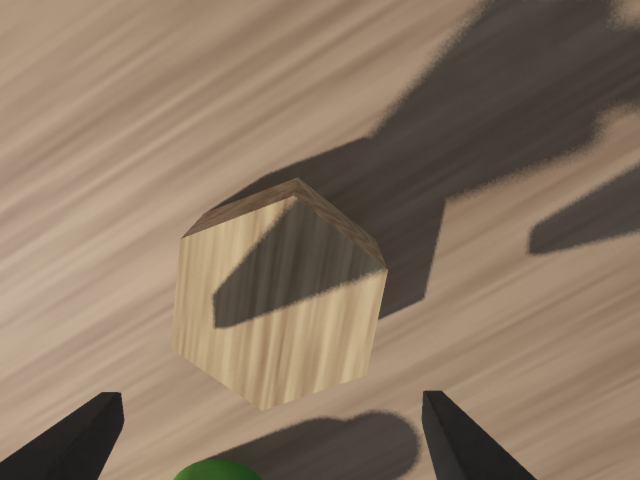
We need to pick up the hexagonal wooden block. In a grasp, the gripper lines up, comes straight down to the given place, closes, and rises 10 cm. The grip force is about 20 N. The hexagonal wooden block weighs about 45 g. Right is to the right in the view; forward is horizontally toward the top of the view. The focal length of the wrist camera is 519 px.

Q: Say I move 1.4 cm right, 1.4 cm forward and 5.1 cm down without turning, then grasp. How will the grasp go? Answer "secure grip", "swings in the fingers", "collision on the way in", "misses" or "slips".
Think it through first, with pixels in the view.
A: Open fingertips: (220, 271) and (435, 270)
Their height above the table: 0.5 cm
Way in: a finger hits the hexagonal wooden block at (205, 312).
Answer: collision on the way in

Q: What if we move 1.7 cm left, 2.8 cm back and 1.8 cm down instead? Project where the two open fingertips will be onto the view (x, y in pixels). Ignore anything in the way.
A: (96, 457) and (342, 455)

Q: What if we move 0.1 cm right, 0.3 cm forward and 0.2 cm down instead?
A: (127, 390) and (423, 389)
